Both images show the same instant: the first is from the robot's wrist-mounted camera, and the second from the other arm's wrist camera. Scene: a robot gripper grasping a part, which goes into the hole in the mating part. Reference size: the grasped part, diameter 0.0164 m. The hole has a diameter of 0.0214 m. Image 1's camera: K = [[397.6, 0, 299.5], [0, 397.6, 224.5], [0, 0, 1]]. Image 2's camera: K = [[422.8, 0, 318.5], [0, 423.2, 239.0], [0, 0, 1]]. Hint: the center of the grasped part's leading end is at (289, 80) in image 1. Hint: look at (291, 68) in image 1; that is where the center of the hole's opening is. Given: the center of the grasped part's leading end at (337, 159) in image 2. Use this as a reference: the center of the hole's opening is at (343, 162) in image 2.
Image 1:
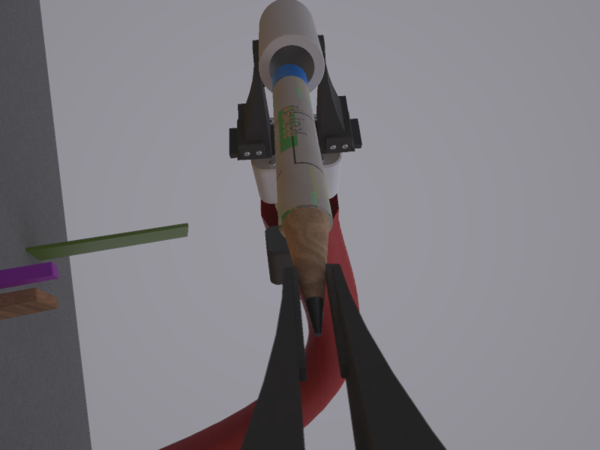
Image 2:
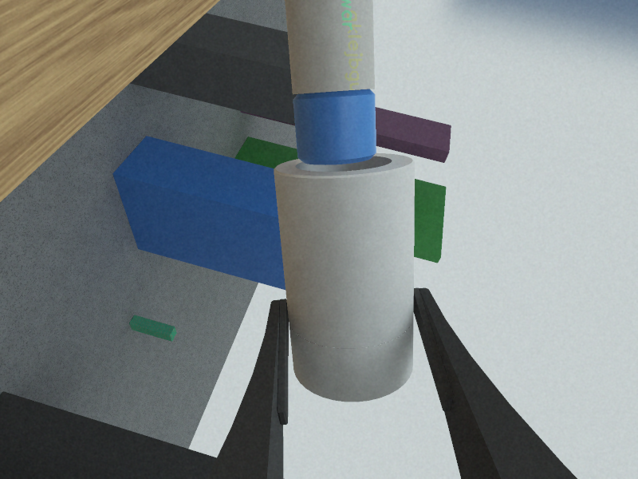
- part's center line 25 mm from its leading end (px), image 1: (292, 106)
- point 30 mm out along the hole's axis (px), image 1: (295, 99)
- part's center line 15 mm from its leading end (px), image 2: (333, 83)
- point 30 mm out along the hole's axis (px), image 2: (336, 11)
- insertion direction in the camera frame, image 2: [0.07, 0.94, 0.32]
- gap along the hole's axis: 1.6 mm
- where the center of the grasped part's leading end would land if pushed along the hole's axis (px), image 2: (337, 166)
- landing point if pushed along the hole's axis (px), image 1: (289, 78)
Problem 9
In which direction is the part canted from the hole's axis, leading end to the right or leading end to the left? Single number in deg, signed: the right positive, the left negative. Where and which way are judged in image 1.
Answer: 0
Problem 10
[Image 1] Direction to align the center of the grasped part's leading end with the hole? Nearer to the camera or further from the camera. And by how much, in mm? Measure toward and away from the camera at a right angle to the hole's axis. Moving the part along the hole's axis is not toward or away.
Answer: 4.7 mm nearer
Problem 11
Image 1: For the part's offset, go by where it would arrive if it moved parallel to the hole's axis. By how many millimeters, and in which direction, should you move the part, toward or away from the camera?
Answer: 4.7 mm toward the camera
